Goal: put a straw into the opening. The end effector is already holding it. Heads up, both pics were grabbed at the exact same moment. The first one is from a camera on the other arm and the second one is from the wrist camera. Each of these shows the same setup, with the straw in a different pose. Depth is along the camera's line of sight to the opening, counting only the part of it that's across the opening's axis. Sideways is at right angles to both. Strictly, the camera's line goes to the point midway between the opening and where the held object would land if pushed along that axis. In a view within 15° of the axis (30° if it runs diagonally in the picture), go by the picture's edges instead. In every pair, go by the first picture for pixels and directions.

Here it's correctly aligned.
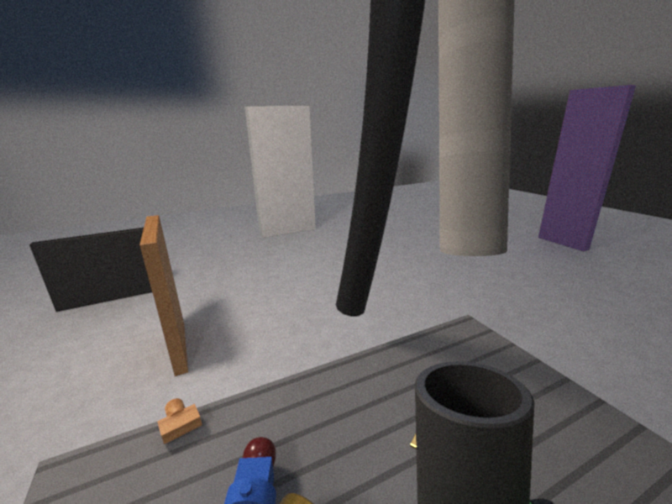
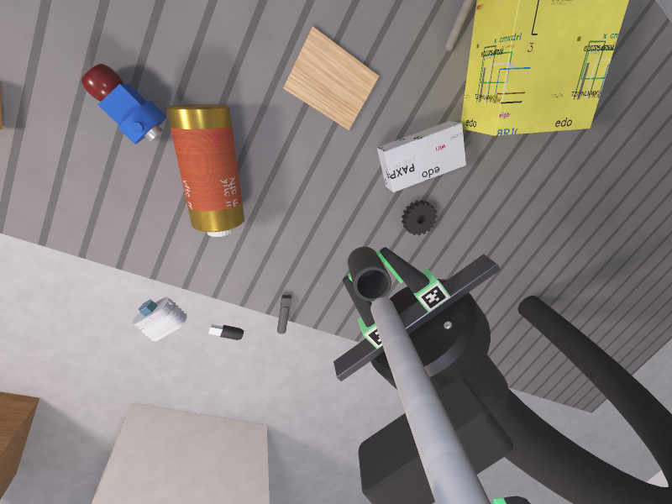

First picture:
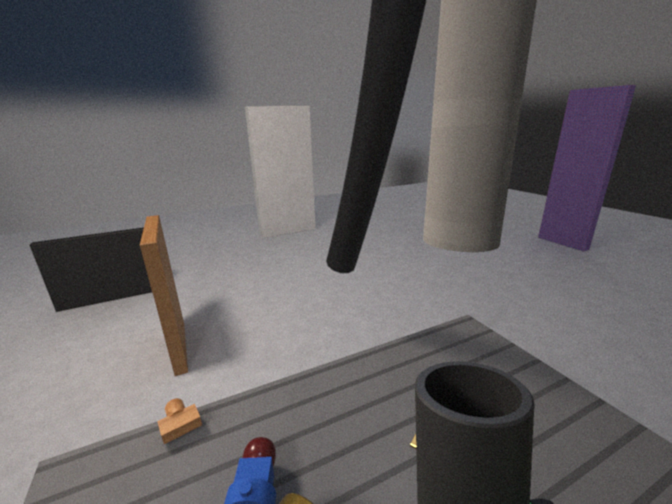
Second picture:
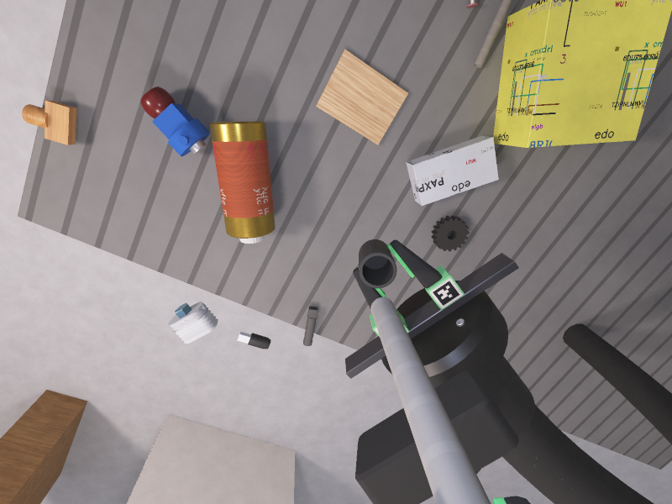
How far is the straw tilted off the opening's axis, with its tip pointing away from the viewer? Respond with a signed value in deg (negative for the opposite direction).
7
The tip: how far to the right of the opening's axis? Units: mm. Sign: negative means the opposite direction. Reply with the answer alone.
-1.8
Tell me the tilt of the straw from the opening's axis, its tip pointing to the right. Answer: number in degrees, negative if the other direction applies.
-6
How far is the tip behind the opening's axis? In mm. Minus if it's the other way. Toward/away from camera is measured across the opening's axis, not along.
-8.5
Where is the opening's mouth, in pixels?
[470, 387]
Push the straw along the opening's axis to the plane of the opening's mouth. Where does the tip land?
[459, 415]
